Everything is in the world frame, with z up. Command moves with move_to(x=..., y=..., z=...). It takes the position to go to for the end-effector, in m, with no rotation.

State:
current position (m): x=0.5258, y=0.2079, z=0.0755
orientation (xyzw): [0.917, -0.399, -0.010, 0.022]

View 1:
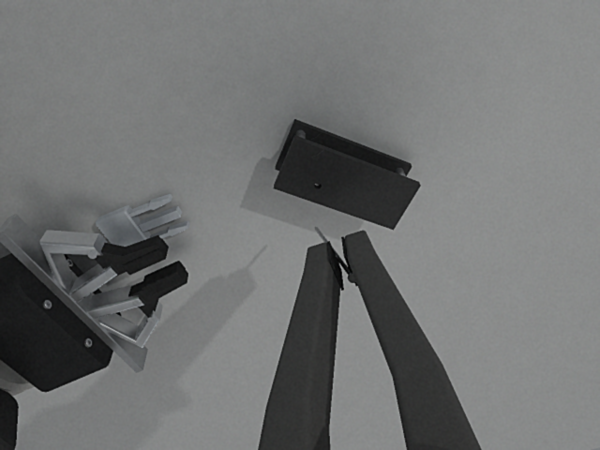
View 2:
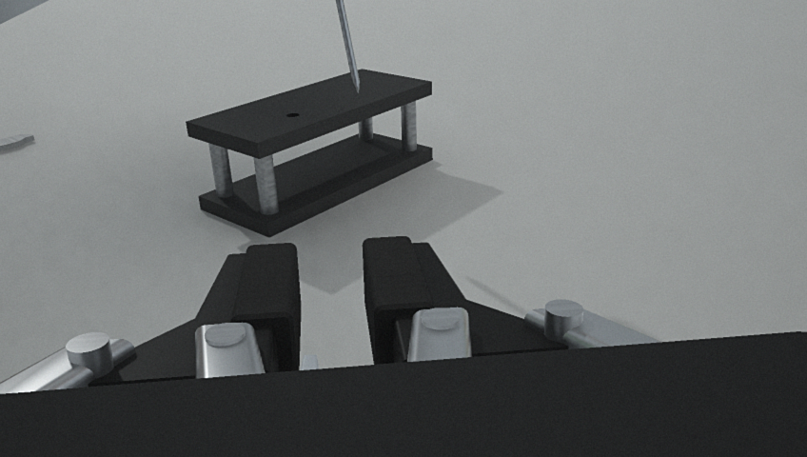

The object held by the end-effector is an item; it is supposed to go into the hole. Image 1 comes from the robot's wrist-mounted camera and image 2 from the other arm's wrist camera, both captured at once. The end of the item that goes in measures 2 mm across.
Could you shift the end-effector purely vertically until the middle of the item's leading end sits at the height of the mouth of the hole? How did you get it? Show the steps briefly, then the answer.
Now at x=0.5258, y=0.2079, z=0.0755
Move by x=0.0000, y=0.0000, z=-0.0078
x: 0.5258 + 0.0000 = 0.5258
y: 0.2079 + 0.0000 = 0.2079
z: 0.0755 - 0.0078 = 0.0677
So: move_to(x=0.5258, y=0.2079, z=0.0677)
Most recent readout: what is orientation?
[0.917, -0.399, -0.010, 0.022]
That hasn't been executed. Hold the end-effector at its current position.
move_to(x=0.5258, y=0.2079, z=0.0755)
